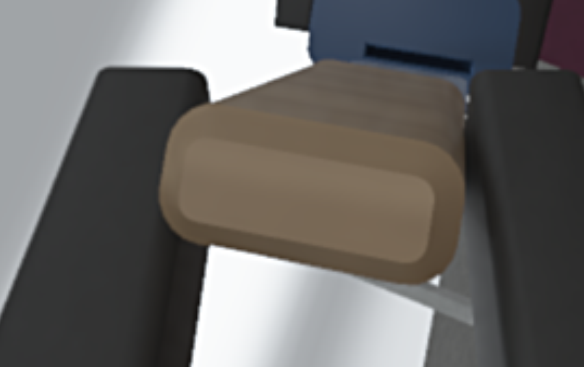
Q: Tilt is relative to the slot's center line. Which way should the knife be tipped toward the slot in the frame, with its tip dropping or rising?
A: rising
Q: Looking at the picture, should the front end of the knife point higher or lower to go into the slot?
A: higher
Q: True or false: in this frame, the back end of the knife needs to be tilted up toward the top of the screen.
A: False
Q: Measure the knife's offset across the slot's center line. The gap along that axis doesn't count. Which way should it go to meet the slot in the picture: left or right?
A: Right
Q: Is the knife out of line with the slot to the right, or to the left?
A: left
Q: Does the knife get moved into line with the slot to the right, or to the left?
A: right
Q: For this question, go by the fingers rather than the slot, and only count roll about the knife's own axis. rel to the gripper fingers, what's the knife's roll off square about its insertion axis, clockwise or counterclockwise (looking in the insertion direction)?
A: clockwise
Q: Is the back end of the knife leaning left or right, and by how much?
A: Left, 6.4°
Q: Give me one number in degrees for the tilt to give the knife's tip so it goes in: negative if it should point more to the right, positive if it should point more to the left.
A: +6.4°
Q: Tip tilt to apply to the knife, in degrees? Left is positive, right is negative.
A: +6.4°
